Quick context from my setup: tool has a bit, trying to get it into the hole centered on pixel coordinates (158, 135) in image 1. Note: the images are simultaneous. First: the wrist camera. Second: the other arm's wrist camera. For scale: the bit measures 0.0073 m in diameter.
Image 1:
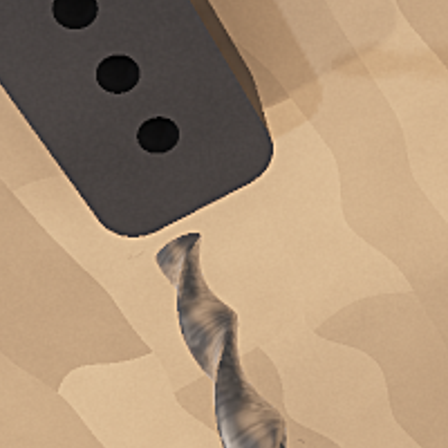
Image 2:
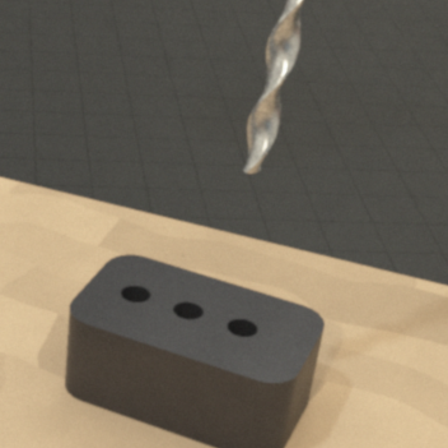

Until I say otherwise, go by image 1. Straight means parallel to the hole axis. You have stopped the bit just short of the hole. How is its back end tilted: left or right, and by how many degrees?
Right, 10°
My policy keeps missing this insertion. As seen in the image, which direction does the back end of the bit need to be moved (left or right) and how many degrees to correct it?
Left, 10 degrees
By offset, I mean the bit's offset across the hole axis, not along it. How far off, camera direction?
5.9 mm too close to the camera.
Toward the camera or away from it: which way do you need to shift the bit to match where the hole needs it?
Away
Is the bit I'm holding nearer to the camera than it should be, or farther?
It's nearer than it should be.
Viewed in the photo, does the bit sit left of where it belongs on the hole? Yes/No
No
